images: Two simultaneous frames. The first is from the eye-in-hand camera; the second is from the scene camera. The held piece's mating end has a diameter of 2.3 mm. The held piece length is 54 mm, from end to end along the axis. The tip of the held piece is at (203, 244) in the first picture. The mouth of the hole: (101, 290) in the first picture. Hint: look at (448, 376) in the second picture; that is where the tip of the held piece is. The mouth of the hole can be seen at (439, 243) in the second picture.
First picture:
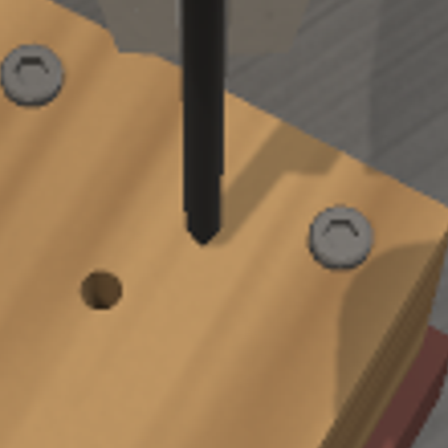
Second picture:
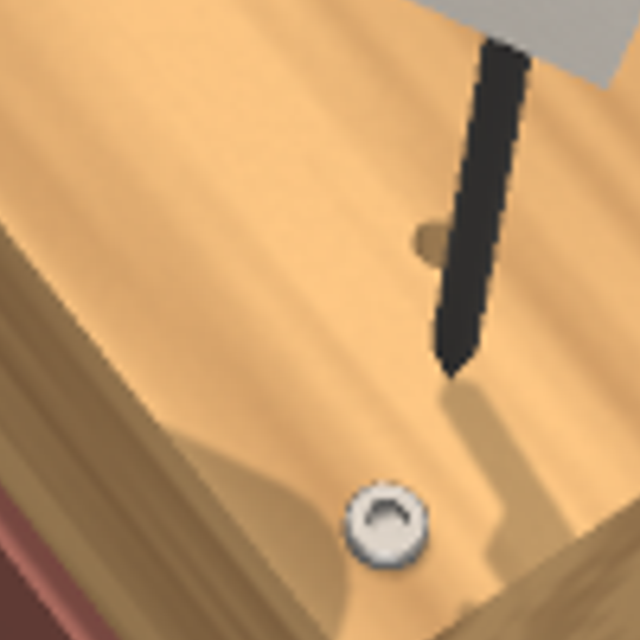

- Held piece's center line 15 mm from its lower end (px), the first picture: (203, 139)
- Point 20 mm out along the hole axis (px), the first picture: (85, 150)
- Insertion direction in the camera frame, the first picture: [0.00, 0.26, 0.97]
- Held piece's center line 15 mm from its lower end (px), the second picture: (476, 222)
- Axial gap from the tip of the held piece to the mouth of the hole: 0.2 mm
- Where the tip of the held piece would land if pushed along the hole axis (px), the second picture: (448, 377)
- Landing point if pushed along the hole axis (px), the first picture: (203, 245)

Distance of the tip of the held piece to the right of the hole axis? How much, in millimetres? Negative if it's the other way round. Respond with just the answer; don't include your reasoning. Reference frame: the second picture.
1.6

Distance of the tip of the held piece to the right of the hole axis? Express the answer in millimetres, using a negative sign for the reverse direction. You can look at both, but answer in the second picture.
1.6

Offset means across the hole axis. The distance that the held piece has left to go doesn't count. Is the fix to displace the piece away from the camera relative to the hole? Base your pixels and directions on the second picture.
Yes

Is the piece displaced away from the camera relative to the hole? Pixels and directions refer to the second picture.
No

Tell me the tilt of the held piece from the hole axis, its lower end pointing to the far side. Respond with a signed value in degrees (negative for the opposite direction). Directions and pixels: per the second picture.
0

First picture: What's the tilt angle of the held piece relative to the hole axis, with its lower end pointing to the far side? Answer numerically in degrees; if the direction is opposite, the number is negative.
0
